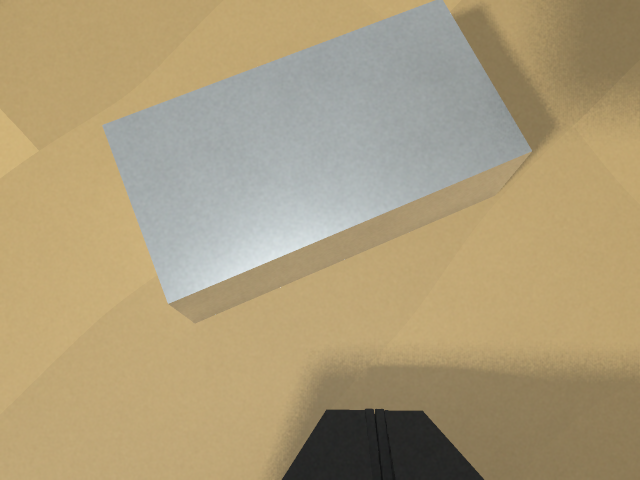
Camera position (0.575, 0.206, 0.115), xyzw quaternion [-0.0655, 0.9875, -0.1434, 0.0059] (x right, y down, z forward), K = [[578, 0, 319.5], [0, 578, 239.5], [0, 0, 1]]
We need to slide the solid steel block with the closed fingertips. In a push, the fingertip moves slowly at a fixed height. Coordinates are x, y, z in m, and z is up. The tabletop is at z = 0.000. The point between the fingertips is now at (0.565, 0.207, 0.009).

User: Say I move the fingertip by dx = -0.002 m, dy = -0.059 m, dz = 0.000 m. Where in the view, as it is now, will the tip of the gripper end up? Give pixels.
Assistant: (413, 123)

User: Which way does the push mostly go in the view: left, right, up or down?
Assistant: up

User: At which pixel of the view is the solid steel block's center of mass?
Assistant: (316, 163)

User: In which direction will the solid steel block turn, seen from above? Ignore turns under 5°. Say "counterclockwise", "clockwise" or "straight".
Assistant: counterclockwise
